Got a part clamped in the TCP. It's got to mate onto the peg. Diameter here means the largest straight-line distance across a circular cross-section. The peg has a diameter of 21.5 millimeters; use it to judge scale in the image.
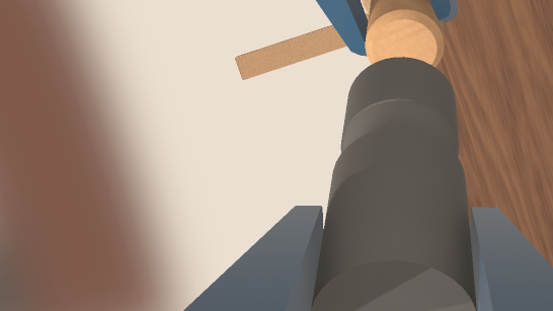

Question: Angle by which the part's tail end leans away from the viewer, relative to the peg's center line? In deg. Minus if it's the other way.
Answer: 1.1
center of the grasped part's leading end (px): (401, 104)
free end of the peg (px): (404, 49)
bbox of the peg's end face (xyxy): [372, 19, 436, 77]
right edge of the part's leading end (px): (455, 106)
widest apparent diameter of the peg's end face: 65 px
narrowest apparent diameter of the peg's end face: 58 px
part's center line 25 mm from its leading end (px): (399, 165)
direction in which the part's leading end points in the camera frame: [0.02, -0.50, 0.87]
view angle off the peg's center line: 25.7°
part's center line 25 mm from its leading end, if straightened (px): (399, 163)
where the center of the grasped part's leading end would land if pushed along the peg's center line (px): (403, 49)
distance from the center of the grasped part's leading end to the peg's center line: 0.0003 m
